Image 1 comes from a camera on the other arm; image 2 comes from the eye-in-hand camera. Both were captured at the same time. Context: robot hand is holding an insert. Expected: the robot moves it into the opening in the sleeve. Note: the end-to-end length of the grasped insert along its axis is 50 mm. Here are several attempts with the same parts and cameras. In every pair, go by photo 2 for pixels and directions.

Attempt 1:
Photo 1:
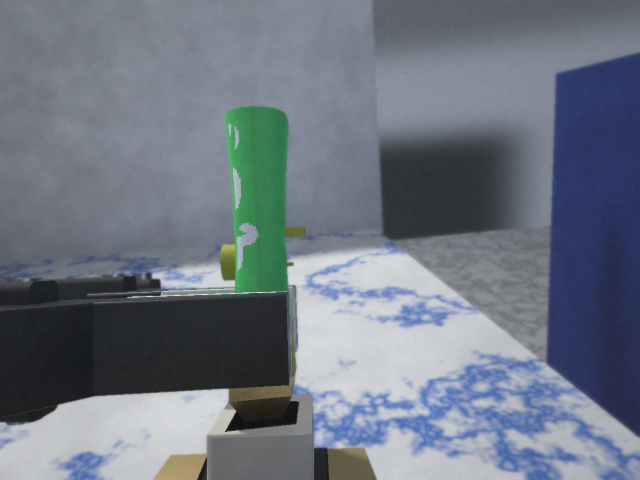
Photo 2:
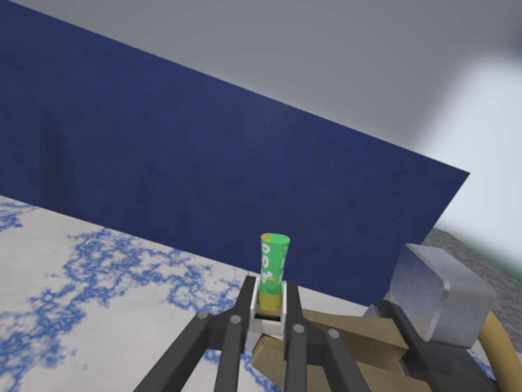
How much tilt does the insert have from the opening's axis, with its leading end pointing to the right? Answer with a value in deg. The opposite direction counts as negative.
0
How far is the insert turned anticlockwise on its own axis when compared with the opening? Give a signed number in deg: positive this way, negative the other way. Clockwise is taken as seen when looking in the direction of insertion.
0
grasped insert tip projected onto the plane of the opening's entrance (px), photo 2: [268, 313]
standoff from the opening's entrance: 0 mm

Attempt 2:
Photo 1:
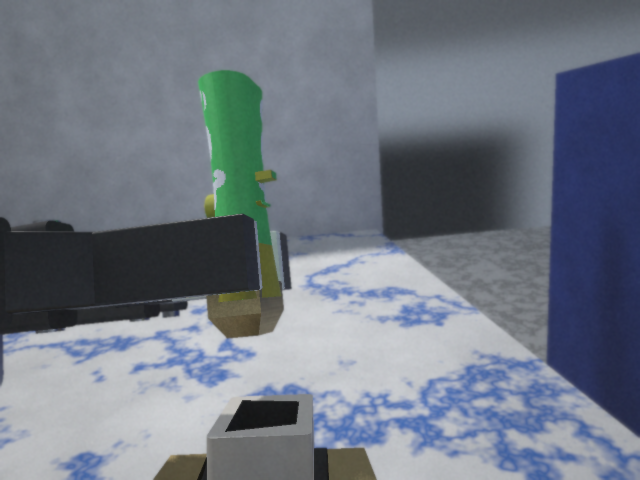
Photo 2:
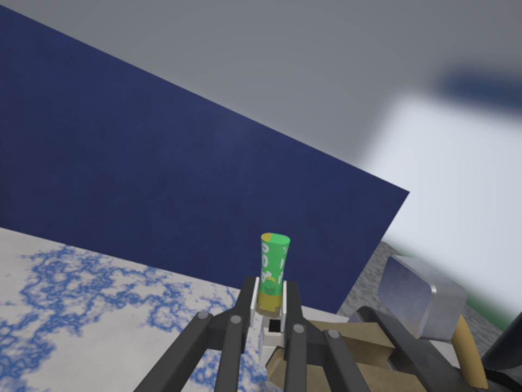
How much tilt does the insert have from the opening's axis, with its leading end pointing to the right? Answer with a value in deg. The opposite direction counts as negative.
3
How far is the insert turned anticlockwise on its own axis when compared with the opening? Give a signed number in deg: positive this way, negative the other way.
-18
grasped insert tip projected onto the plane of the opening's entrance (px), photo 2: [265, 329]
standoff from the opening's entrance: 12 mm

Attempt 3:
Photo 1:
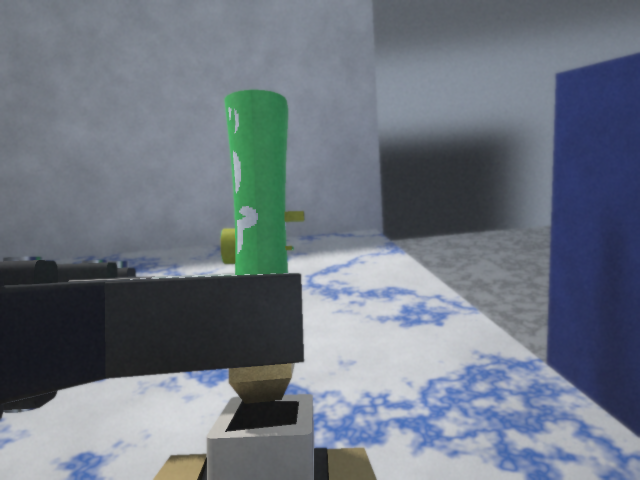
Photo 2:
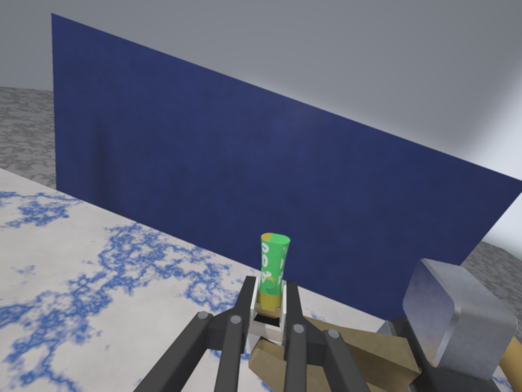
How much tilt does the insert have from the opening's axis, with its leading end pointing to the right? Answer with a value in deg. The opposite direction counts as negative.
0
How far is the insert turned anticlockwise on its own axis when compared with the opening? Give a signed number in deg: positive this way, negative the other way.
0
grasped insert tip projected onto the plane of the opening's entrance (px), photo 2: [267, 316]
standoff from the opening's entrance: 3 mm

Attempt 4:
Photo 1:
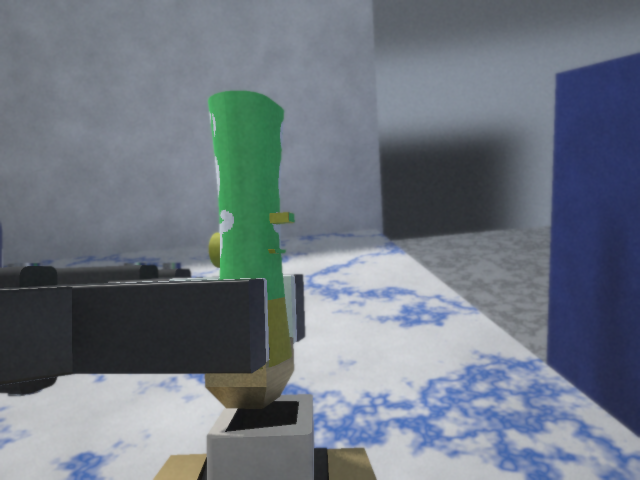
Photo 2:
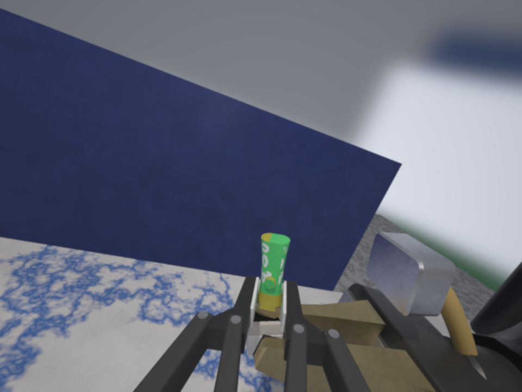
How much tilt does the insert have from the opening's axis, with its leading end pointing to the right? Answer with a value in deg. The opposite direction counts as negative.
0
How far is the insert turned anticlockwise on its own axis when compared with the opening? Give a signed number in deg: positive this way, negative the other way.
-20
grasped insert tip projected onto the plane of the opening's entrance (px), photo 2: [267, 316]
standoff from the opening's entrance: 2 mm
